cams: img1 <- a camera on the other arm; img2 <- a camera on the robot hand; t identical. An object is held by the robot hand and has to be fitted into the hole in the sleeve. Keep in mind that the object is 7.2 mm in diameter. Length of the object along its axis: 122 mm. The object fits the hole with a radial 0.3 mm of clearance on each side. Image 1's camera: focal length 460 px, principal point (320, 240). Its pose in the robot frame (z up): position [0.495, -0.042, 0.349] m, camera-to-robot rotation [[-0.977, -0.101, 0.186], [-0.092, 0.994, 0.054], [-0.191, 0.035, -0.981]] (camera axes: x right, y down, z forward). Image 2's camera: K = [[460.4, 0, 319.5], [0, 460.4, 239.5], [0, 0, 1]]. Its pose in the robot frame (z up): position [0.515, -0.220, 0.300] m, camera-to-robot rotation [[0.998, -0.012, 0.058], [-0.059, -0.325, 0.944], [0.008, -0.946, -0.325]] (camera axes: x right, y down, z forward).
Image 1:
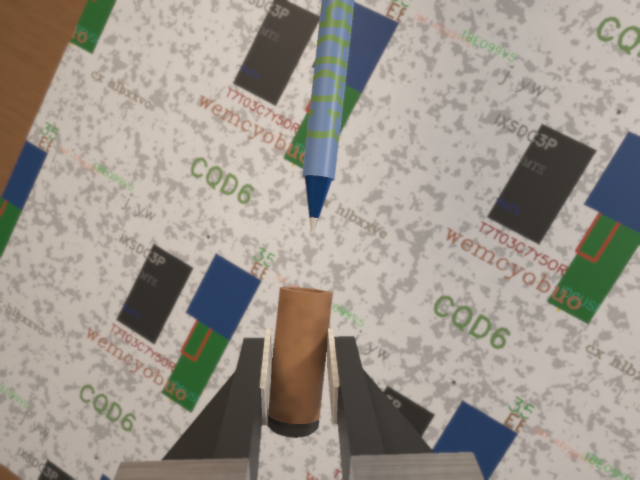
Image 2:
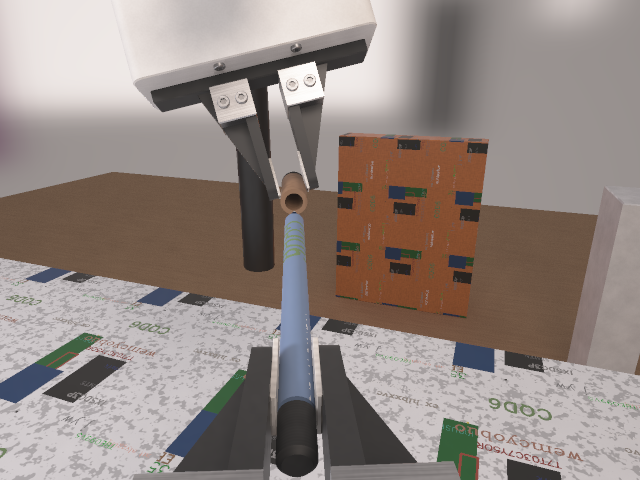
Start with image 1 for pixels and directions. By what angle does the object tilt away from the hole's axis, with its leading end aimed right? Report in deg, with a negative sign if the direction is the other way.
0
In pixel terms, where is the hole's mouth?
(306, 290)
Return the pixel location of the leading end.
(312, 231)
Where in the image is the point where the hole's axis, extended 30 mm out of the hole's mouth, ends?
(320, 153)
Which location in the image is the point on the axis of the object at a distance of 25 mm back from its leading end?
(324, 118)
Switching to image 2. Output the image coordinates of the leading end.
(294, 211)
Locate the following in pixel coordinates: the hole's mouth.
(293, 201)
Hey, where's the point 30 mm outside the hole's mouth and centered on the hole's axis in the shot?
(294, 227)
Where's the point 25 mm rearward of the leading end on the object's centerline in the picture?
(294, 235)
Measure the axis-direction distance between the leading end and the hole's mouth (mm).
12.9
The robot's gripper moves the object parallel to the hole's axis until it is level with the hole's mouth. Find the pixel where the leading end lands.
(293, 201)
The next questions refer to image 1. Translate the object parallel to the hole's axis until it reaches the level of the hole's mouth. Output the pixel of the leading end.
(306, 290)
